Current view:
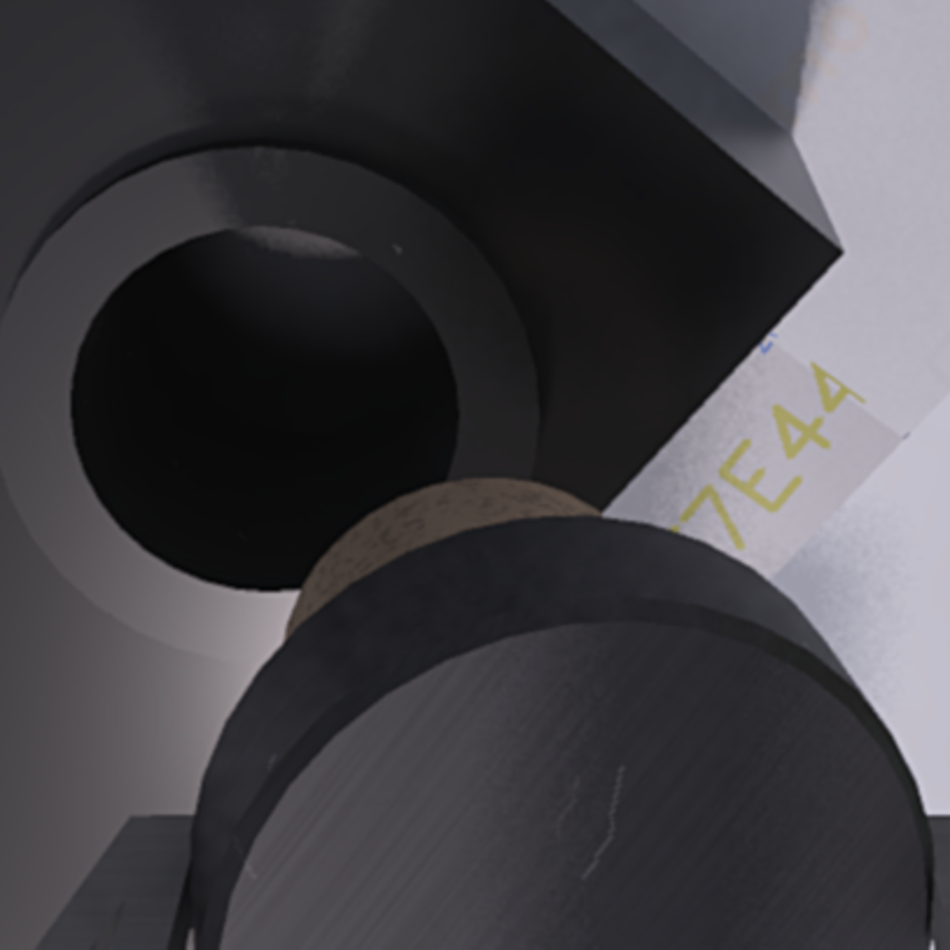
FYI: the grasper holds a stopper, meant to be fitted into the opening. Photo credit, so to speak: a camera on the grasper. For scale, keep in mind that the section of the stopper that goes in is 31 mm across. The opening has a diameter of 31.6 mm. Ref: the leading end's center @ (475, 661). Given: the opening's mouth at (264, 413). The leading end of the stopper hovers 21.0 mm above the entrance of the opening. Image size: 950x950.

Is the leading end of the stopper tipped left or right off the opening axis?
Left
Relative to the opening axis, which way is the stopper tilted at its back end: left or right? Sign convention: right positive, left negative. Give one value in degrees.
11
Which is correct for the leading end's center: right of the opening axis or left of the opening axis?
Right
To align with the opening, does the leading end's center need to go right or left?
Left
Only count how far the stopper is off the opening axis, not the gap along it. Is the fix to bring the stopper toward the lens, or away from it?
Toward the lens, 7.3 mm.
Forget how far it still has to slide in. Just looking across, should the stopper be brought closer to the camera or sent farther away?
closer
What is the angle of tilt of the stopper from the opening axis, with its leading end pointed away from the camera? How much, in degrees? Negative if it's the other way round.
3
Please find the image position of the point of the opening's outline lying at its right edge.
(455, 450)
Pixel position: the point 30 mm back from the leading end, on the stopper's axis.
(560, 892)
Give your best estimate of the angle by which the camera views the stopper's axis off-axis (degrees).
29°
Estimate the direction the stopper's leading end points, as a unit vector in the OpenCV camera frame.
[-0.21, -0.23, 0.95]
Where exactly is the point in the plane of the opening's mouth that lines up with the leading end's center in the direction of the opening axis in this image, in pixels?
(484, 540)
